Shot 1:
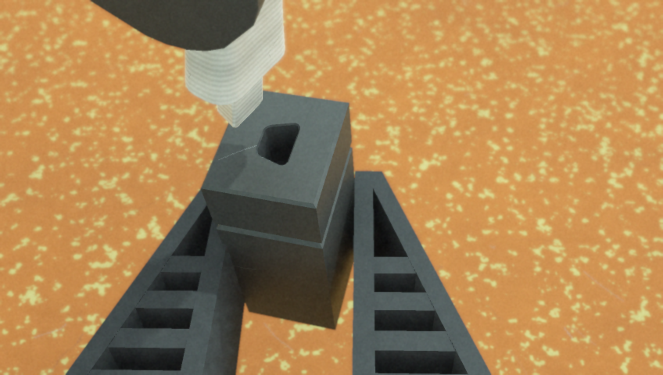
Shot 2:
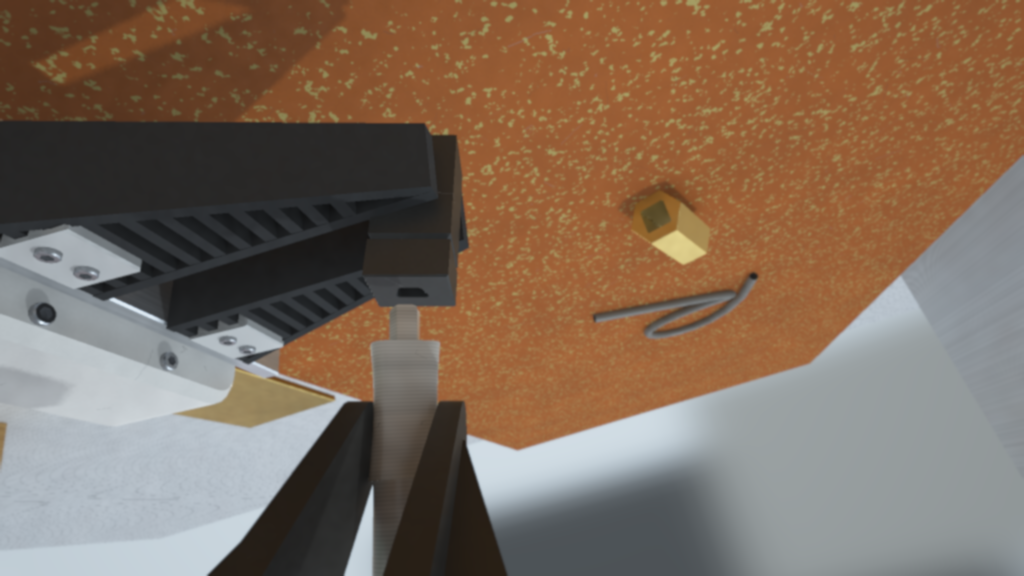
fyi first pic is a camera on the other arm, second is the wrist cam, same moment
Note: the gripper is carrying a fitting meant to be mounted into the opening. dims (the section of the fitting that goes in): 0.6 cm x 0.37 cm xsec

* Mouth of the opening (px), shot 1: (277, 142)
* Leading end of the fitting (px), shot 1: (237, 110)
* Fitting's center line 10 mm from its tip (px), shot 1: (235, 49)
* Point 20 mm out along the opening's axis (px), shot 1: (252, 25)
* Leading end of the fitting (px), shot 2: (405, 307)
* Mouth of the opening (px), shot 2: (411, 292)
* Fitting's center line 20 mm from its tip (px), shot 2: (405, 407)
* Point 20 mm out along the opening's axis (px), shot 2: (402, 384)
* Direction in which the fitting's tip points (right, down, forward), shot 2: [-0.07, -0.94, 0.33]
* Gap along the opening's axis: 5 mm
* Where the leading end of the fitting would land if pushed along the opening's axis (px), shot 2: (407, 283)
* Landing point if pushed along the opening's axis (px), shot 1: (245, 137)
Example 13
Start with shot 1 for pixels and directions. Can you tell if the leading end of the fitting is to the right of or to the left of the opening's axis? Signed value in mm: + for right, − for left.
-4
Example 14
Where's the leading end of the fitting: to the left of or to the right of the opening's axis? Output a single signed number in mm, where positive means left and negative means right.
4
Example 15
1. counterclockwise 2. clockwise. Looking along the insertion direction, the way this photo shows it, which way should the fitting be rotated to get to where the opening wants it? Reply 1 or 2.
1
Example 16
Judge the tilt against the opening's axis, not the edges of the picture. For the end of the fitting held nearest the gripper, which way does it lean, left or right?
right
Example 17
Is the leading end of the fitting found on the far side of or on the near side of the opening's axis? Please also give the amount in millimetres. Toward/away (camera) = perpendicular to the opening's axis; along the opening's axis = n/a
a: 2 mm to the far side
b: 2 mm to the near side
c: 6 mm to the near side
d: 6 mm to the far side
a
